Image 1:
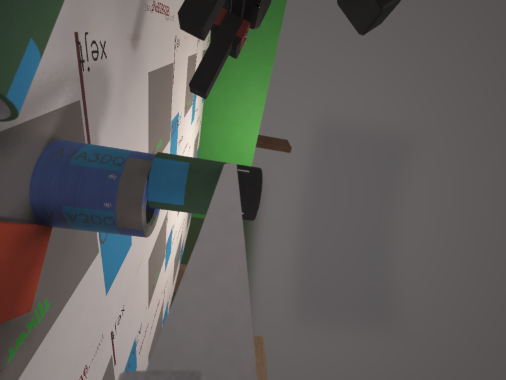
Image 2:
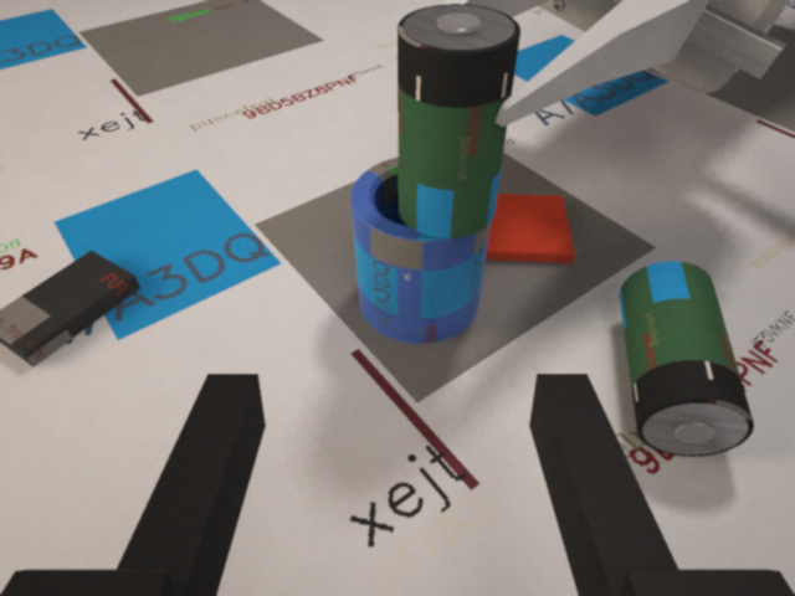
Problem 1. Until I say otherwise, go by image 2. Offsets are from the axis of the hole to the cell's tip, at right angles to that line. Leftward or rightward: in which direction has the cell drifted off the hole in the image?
Rightward
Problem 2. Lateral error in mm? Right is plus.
8.7 mm
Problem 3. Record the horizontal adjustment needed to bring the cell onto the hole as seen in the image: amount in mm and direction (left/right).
8.7 mm left
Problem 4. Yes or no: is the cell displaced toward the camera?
Yes
